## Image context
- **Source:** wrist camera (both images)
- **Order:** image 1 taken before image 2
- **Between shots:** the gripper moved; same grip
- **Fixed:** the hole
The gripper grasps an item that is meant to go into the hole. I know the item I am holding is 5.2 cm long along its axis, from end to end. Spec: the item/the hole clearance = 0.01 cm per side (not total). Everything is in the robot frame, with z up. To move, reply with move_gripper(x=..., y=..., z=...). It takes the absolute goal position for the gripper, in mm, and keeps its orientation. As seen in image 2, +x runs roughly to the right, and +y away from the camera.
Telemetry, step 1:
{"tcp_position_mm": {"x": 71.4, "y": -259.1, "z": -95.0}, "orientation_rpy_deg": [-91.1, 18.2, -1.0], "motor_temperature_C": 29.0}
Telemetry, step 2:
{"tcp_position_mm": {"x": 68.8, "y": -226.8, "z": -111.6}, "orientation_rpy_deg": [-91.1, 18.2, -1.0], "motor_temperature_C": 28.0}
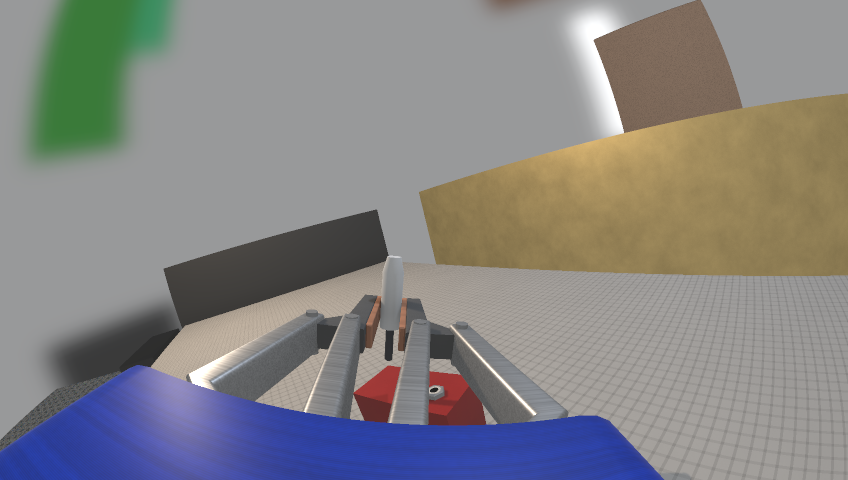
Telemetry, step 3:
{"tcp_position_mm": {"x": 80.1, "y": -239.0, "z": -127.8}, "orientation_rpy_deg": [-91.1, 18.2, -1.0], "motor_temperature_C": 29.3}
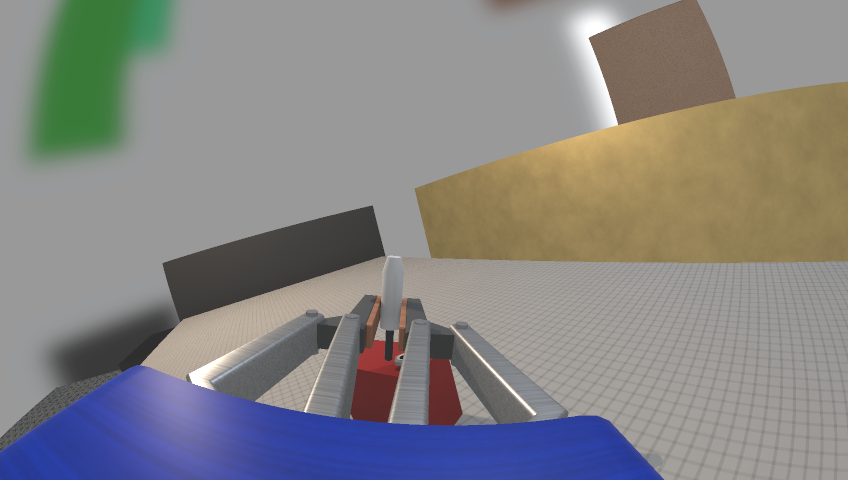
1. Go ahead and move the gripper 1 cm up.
move_gripper(x=80.1, y=-239.0, z=-117.8)

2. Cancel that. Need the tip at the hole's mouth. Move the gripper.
move_gripper(x=87.3, y=-235.9, z=-129.6)

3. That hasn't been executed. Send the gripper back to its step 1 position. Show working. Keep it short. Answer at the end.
Now at {"x": 80.1, "y": -239.0, "z": -127.8}
Move by {"x": -8.7, "y": -20.1, "z": 32.8}
x: 80.1 - 8.7 = 71.4
y: -239.0 - 20.1 = -259.1
z: -127.8 + 32.8 = -95.0
Final answer: move_gripper(x=71.4, y=-259.1, z=-95.0)

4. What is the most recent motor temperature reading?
29.3 C
